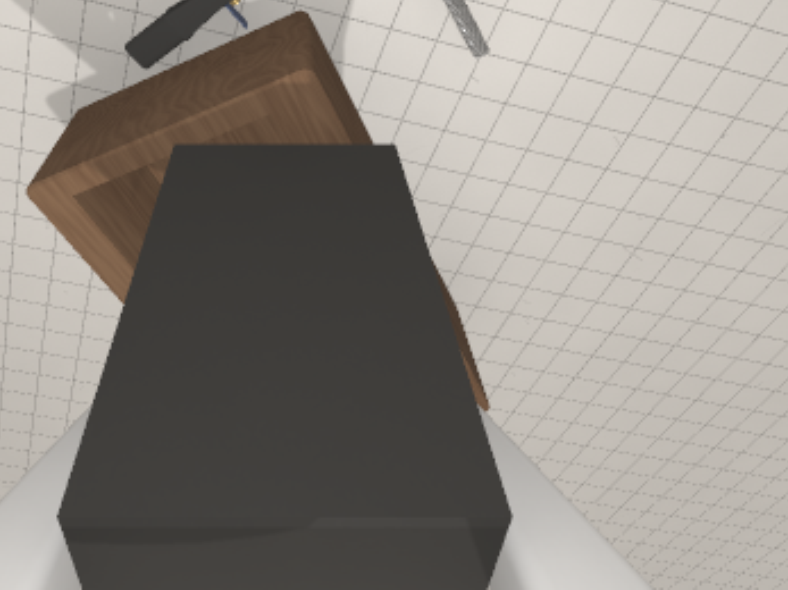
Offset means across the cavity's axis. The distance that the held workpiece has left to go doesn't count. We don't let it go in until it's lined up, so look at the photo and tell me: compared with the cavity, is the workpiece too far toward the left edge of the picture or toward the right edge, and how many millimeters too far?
Toward the right edge, 15.1 mm
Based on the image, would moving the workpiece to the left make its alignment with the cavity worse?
No
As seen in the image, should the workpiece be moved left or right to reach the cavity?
Left
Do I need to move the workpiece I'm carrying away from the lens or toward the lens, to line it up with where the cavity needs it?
I need to move it away from the lens.
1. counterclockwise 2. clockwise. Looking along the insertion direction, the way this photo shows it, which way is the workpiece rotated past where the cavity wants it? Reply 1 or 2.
2
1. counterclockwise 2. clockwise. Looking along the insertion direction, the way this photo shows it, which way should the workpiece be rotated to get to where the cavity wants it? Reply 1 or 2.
1
